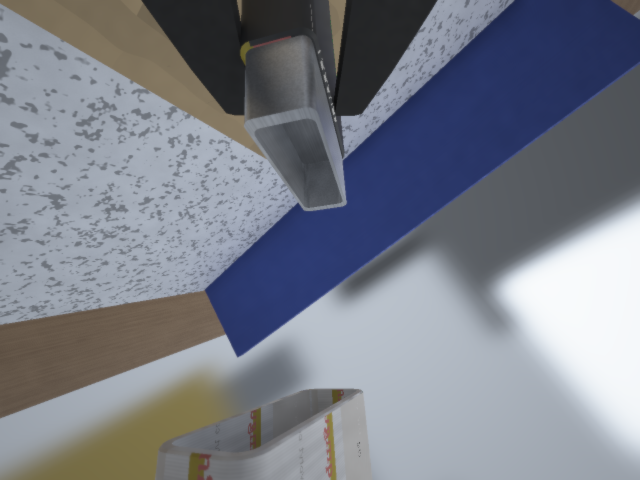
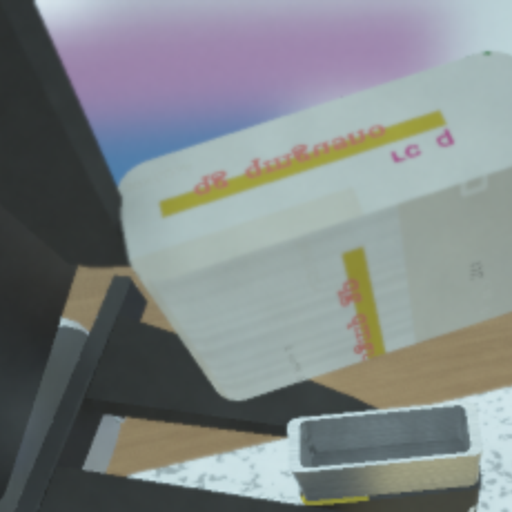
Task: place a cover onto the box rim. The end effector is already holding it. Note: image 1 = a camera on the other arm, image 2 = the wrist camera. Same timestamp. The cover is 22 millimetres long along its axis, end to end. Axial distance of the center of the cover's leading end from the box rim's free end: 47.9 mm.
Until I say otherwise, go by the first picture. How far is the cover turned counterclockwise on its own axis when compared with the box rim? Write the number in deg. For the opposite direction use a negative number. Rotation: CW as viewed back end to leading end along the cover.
13
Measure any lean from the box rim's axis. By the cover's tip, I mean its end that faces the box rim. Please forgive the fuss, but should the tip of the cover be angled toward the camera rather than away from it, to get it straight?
Yes
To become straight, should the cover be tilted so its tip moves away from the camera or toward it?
It should be tilted so its tip moves toward the camera.
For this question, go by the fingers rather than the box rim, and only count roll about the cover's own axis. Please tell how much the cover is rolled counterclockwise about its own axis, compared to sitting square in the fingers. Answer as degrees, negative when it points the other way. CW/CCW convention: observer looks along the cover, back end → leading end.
13
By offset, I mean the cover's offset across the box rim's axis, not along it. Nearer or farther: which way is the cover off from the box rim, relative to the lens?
Farther
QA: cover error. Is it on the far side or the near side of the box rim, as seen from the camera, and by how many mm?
Far side, 2.7 mm
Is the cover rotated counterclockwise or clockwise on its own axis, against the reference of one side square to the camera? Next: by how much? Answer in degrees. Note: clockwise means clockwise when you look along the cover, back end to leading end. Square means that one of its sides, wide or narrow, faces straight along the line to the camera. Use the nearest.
31° counterclockwise
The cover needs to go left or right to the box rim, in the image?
Right
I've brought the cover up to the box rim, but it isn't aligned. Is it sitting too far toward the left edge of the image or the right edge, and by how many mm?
The left edge, 5.9 mm
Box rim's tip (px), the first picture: (308, 175)
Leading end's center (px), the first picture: (290, 409)
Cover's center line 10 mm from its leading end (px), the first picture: (291, 474)
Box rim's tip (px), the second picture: (383, 436)
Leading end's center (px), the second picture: (365, 306)
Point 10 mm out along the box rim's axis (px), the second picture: (379, 411)
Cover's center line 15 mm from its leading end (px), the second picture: (344, 215)
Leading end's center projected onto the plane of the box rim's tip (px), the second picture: (390, 463)
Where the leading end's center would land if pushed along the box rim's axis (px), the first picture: (283, 181)
